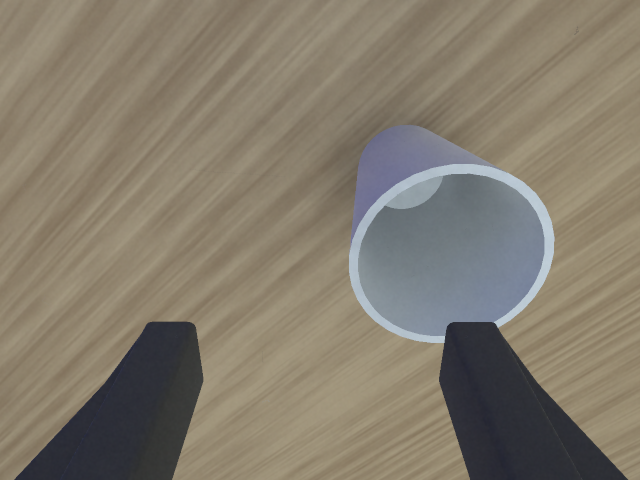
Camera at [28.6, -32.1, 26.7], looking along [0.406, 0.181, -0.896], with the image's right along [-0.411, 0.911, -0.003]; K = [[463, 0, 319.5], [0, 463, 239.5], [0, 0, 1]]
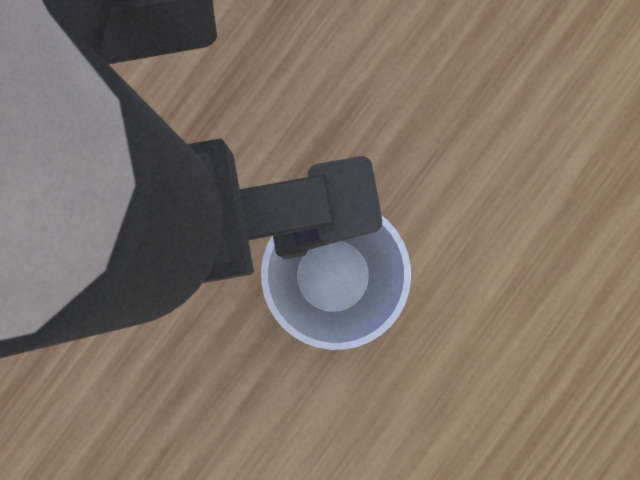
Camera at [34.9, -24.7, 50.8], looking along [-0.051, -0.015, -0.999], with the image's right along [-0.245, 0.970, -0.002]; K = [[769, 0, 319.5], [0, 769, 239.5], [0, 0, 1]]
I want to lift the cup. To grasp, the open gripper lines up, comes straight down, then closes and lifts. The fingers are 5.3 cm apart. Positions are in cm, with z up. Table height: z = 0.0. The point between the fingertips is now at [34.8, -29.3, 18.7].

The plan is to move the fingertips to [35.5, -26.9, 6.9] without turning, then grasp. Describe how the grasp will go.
It's held firmly, and lifts cleanly.

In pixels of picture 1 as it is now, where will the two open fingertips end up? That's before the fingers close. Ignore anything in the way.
[303, 213] and [417, 213]

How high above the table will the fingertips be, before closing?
6.9 cm

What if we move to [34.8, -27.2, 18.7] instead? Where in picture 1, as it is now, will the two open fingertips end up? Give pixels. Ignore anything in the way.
[286, 382] and [519, 382]

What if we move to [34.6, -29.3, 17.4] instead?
[215, 311] and [434, 311]

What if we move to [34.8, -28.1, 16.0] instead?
[264, 303] and [456, 303]

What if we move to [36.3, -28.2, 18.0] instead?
[230, 392] and [442, 392]

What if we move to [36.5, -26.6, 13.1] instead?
[295, 308] and [444, 308]

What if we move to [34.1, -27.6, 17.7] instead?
[287, 327] and [508, 327]

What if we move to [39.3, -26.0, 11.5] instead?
[284, 343] and [413, 343]
